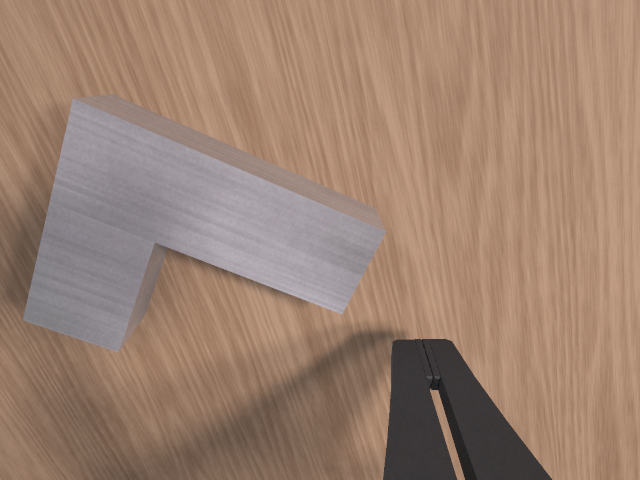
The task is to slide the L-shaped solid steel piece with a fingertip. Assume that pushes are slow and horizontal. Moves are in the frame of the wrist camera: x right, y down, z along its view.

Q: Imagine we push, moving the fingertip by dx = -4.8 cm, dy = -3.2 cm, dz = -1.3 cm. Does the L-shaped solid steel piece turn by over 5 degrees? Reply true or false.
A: true

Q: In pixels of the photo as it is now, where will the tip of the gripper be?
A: (254, 236)

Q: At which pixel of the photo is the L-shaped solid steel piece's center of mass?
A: (188, 225)

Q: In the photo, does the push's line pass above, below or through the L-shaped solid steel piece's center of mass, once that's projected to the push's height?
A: Above it

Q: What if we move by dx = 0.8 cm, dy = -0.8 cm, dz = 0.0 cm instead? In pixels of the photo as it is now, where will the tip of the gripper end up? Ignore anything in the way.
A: (445, 317)

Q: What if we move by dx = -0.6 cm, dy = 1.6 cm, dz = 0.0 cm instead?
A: (400, 398)

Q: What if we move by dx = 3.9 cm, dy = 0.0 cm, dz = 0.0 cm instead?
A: (549, 344)
